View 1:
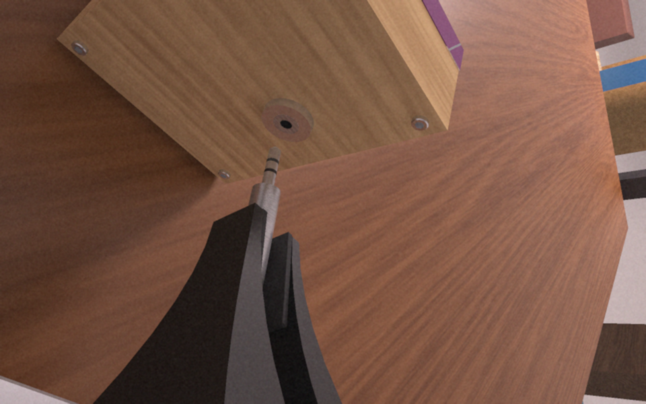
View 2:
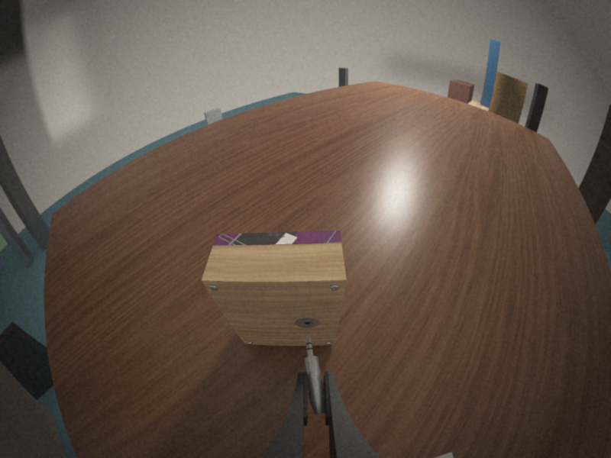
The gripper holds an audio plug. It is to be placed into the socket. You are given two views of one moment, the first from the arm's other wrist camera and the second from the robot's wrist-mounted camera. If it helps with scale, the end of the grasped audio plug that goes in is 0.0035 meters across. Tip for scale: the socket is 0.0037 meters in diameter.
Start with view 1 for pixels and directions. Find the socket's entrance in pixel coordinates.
(286, 124)
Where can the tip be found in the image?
(275, 149)
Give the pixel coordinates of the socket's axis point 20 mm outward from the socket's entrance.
(263, 176)
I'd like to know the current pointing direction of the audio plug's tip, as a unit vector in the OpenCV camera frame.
[0.12, -0.86, 0.50]
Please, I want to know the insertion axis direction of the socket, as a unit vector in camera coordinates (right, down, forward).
[0.27, -0.81, 0.52]
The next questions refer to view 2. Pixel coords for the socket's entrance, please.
(307, 323)
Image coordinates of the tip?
(307, 337)
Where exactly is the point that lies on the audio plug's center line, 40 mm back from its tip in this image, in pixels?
(317, 401)
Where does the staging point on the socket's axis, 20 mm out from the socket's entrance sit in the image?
(307, 353)
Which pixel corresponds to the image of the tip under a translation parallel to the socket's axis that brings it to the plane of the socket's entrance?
(307, 323)
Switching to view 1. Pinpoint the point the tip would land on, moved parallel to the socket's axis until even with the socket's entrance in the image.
(286, 124)
